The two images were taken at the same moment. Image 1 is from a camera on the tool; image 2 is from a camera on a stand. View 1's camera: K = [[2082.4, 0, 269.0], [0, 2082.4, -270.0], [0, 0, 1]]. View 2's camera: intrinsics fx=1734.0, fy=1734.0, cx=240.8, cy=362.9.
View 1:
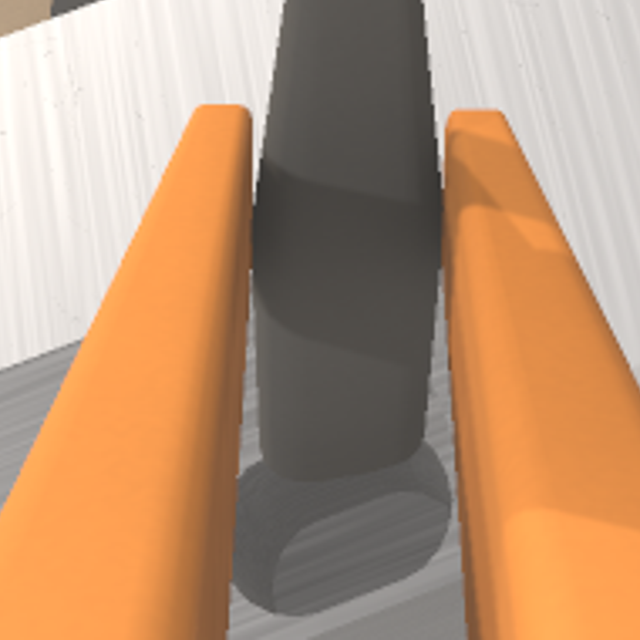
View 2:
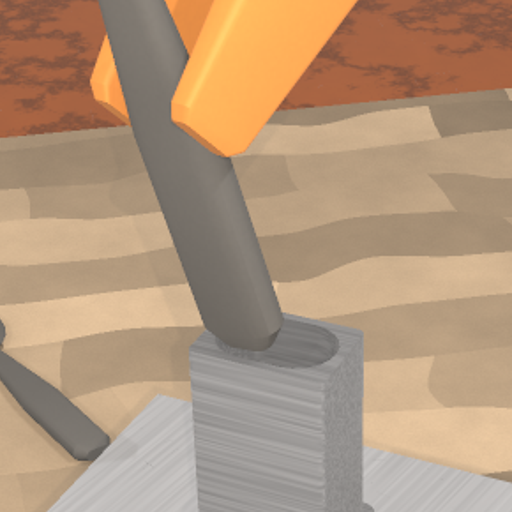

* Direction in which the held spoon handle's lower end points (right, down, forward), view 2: [0.28, 0.77, 0.58]
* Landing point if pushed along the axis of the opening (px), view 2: x=250, y=350
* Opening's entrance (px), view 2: x=276, y=340
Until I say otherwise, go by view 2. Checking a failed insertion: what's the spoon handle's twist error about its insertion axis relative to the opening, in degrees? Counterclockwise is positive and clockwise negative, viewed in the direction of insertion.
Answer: -8°
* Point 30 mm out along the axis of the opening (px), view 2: x=271, y=170
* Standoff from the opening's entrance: 1.8 mm
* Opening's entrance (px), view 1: x=334, y=516
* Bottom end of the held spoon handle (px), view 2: x=250, y=341
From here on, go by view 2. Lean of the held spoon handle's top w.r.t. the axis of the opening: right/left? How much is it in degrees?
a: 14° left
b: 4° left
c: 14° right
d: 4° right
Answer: a
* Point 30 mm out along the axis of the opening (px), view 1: x=289, y=448
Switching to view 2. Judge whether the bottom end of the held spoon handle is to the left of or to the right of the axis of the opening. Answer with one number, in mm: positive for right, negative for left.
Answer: -4.1
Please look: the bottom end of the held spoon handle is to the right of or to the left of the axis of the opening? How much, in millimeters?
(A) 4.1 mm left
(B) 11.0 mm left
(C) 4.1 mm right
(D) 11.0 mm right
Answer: A
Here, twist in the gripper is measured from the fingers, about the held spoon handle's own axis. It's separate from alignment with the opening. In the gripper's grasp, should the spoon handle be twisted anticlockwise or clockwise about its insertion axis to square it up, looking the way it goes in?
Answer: Clockwise
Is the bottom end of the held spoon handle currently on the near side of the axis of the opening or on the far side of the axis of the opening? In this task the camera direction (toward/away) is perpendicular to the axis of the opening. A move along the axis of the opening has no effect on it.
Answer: Near side
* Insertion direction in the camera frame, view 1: [0.14, 0.49, 0.86]
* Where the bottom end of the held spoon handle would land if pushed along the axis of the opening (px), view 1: x=343, y=457
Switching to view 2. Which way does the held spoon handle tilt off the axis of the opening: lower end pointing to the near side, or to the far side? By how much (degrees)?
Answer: Far side, 4°
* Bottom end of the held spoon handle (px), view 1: x=341, y=453
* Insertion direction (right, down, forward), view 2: [0.03, 0.84, 0.54]
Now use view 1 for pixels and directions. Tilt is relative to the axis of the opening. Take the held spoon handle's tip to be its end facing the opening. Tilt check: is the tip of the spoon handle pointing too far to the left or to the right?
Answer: left
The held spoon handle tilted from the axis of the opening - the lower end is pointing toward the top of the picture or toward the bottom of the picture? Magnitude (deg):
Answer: Down, 13°
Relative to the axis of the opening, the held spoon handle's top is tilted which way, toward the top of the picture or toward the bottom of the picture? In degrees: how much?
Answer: Up, 13°
